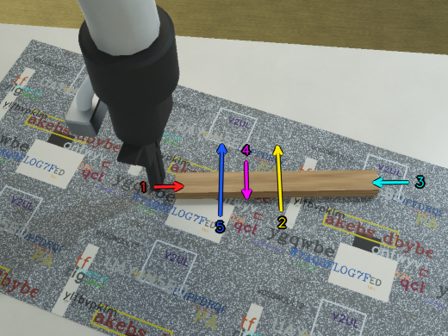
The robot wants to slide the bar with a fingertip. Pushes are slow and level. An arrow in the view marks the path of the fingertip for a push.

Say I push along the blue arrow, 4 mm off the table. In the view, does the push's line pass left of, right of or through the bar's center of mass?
Left of it

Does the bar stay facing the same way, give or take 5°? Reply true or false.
false
